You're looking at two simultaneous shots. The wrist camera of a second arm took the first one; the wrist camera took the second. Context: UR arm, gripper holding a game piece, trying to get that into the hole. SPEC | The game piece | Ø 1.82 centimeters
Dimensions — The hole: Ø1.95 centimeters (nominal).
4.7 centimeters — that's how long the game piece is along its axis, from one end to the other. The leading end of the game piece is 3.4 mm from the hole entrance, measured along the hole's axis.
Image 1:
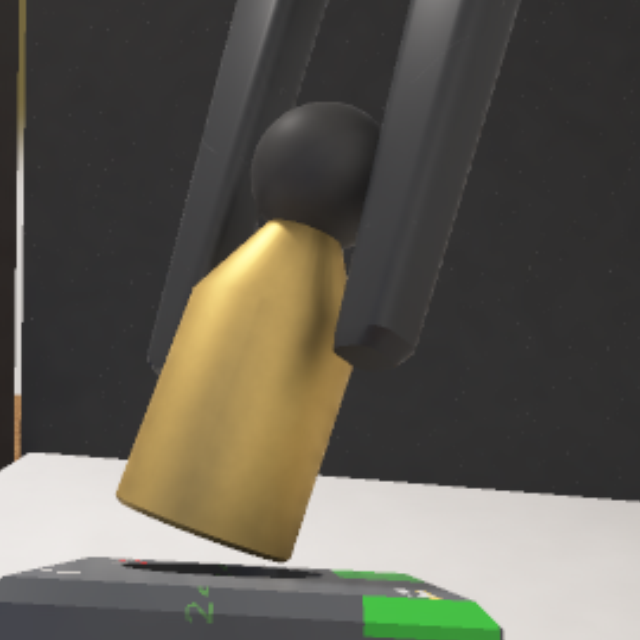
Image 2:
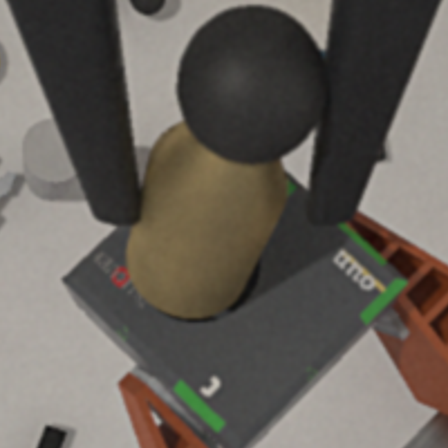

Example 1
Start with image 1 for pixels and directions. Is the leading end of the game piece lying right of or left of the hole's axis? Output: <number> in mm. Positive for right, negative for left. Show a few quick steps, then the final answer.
Leading end at [200, 530], hole at [222, 569]
Gap along the axis ≈ 3.4 mm
Pushed straight in, it lands at [198, 568]
Its miss has a component of 24.0 px left
Scale that way ≈ 10.38 px/mm
Offset = 24.0 / 10.38 = 2.3 mm
Answer: -2.3
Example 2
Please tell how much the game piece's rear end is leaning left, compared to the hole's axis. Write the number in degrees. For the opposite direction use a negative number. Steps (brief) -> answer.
Leading end at [200, 530]
30 mm back along its center line: [299, 249]
If it were straight, that would be at [219, 236]
The difference has a component of 79.9 px right
At about 9.35 px/mm, that's 79.9 / 9.35 = 8.5 mm
Its rear end leans asin(8.5 / 30) = 16° that way, so its leading end points left
Answer: -16
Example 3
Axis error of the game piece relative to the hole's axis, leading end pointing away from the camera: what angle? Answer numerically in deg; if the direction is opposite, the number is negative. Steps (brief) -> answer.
If it were straight, the game piece would be seen about 89° from end-on
It's seen about 86° from end-on
Its rear end leans 89 - 86 = 3° toward the camera, so its leading end points away from the camera
Answer: 3
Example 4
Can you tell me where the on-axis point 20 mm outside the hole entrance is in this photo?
[234, 362]
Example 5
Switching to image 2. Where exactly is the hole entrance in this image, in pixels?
[197, 261]
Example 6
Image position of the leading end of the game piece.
[186, 264]
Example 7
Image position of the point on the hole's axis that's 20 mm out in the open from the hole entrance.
[193, 209]
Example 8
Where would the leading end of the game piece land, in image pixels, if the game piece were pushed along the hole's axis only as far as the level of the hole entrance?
[187, 272]
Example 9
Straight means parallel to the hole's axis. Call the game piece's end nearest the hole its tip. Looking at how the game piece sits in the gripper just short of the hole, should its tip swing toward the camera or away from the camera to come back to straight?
Its tip should swing 9° away from the camera.
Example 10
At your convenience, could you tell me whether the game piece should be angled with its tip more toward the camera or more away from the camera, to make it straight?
Away
